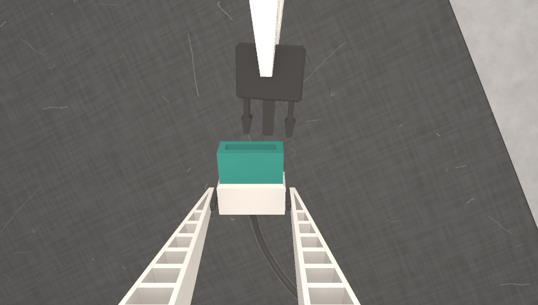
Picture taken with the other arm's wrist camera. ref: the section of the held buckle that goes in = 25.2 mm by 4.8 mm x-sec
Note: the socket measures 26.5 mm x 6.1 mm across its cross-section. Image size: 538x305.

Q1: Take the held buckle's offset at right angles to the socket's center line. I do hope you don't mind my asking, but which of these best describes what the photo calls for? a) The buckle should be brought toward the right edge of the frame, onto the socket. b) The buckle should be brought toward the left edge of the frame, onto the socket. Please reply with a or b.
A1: b
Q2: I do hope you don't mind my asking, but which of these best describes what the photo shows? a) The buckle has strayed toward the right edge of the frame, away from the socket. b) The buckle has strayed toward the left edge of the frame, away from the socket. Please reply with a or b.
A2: a
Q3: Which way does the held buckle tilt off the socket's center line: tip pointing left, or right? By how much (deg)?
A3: left, 1.9 degrees
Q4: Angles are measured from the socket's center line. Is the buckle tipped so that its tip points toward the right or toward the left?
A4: Its tip points toward the left.
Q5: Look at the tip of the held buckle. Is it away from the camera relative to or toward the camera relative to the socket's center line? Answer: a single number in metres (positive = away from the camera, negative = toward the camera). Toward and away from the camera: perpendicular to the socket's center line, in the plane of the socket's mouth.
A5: -0.0086
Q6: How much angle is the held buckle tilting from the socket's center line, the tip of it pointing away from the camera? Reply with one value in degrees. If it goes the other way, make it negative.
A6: -0.5
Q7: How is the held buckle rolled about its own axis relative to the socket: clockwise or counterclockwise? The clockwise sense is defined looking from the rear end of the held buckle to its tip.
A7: clockwise
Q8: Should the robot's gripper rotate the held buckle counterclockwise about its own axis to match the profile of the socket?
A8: yes
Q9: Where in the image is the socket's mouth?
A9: x=250, y=147
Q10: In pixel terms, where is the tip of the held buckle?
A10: x=268, y=133
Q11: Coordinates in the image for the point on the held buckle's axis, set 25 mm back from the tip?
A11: x=269, y=81
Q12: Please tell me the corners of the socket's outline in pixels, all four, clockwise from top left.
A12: x=226, y=144, x=276, y=144, x=276, y=149, x=224, y=149
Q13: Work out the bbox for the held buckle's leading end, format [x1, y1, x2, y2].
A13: [243, 129, 292, 137]
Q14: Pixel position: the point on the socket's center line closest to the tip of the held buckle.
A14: x=250, y=126
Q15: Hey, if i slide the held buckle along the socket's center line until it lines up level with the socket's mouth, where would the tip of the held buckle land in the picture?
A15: x=268, y=154
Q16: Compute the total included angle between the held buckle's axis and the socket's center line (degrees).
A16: 1.9 degrees
